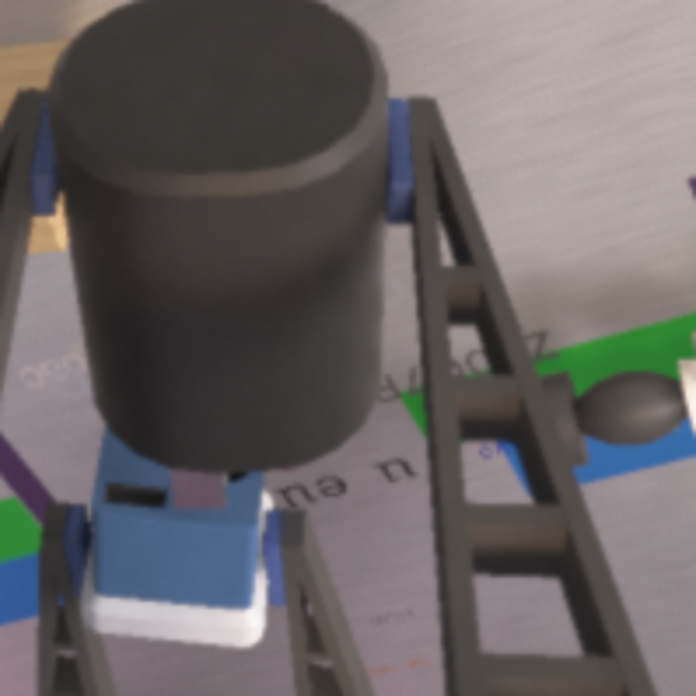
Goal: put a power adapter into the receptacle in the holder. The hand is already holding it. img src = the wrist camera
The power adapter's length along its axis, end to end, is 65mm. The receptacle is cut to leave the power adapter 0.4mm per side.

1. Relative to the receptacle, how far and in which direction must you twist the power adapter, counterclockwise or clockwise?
Twist it 5° clockwise.
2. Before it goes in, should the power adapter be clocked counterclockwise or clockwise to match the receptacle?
clockwise
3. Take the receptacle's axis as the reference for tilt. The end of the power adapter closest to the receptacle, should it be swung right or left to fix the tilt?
It should be swung left.
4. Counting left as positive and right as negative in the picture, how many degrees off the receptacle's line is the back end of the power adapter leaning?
4°
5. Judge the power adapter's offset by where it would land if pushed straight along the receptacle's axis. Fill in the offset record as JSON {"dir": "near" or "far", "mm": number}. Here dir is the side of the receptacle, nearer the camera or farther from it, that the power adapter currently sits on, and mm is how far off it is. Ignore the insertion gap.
{"dir": "near", "mm": 3}
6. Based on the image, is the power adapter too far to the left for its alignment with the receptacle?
No
